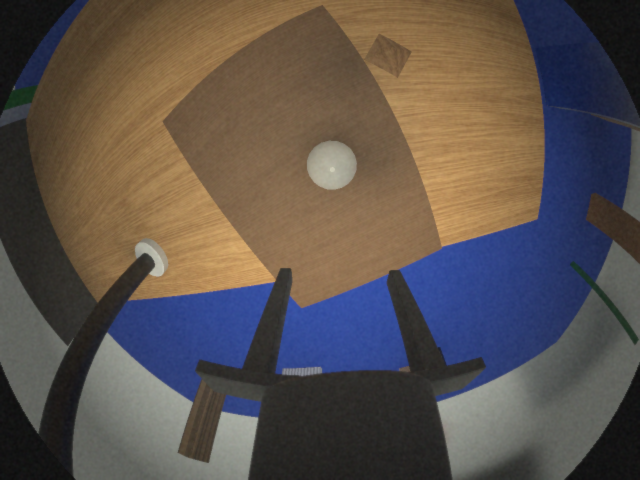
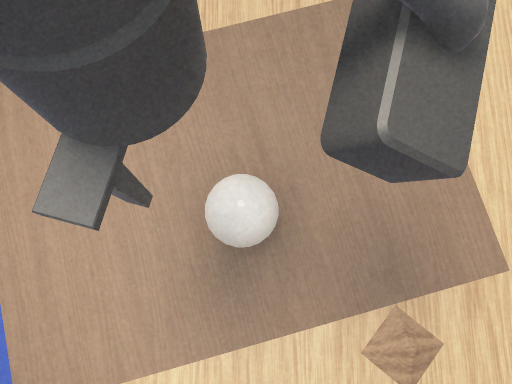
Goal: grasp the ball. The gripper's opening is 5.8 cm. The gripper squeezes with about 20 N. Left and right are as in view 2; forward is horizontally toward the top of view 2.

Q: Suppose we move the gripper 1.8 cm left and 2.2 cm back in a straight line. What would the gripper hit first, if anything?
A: Nothing
